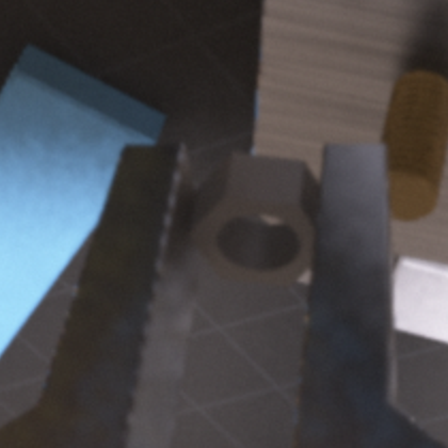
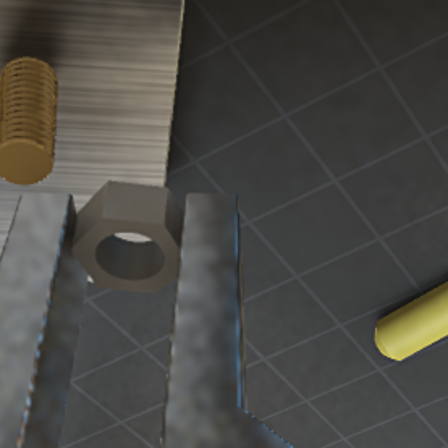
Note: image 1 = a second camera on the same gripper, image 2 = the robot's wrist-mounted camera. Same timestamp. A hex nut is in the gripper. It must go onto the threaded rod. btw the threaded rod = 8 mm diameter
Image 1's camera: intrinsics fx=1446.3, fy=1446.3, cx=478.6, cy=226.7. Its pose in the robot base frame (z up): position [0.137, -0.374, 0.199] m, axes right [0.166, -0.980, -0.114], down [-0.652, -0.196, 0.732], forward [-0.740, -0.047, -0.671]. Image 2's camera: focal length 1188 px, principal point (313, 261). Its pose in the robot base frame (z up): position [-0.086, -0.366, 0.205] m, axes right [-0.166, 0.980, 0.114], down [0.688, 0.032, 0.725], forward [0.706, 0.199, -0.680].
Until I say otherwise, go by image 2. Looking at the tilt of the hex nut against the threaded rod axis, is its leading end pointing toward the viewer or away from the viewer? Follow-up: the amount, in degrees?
toward, 1°
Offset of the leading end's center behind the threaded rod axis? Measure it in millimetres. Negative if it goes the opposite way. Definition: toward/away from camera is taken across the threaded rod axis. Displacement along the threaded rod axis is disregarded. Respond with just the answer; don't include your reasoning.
2.9
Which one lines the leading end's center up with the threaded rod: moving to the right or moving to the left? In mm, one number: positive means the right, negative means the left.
-14.4
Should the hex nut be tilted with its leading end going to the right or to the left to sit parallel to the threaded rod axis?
left
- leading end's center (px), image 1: (265, 196)
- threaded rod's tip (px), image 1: (402, 199)
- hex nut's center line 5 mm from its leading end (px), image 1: (260, 230)
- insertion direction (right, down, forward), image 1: [0.11, -0.73, 0.67]
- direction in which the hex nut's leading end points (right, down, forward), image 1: [0.00, -0.73, 0.68]
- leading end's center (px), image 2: (135, 218)
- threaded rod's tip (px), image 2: (22, 164)
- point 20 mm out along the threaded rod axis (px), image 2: (13, 279)
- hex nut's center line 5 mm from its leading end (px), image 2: (131, 246)
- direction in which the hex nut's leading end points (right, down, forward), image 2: [0.00, -0.73, 0.68]
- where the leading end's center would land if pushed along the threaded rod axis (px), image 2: (135, 185)
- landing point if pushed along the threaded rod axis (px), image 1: (277, 156)
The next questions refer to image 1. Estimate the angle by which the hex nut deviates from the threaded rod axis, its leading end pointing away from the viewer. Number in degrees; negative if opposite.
2
